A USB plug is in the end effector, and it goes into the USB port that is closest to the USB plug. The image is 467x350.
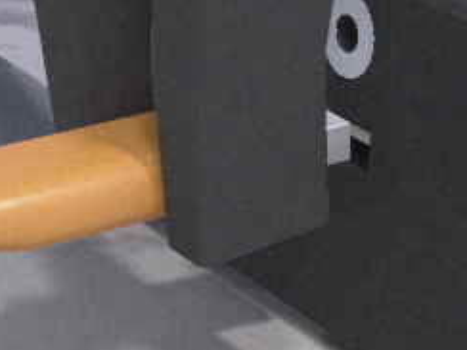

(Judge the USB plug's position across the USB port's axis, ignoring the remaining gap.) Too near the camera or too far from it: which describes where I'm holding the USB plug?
Too near the camera.
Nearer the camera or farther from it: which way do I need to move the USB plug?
Farther from it.
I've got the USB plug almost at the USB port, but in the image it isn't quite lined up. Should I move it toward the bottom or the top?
bottom
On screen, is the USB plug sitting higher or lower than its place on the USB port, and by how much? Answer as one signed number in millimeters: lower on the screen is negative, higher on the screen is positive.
+1.4 mm
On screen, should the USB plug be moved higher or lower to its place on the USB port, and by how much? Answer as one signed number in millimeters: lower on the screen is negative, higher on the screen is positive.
-1.4 mm
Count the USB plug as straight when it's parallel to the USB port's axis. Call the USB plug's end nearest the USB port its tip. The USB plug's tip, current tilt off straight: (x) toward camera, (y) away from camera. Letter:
x
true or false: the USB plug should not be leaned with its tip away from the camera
false
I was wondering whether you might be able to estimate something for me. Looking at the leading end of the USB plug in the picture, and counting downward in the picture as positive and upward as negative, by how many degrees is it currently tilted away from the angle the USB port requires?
-5°
